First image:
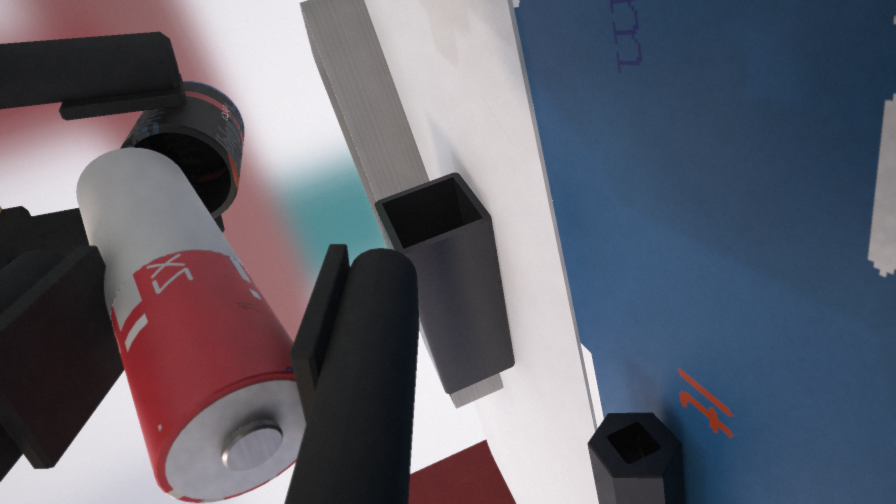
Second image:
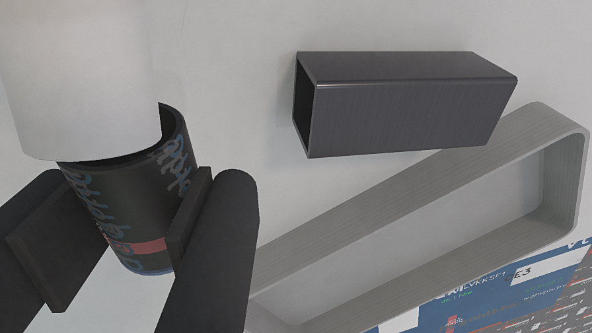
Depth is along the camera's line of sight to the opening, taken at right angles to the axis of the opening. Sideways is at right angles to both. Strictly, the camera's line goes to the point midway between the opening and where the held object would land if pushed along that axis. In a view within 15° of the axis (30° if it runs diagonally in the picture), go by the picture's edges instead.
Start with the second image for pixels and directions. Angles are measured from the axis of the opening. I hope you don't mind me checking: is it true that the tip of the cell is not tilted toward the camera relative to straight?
No
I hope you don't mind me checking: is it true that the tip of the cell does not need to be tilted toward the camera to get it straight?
Yes
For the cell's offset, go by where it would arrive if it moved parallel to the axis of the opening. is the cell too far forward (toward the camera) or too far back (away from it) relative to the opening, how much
too far forward, 6.4 mm
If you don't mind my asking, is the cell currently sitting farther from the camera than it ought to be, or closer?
closer
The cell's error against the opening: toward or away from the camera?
Toward
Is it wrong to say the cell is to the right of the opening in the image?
Yes
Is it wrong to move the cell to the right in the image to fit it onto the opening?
No
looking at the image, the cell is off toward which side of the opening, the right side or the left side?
the left side
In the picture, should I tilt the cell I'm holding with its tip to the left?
No
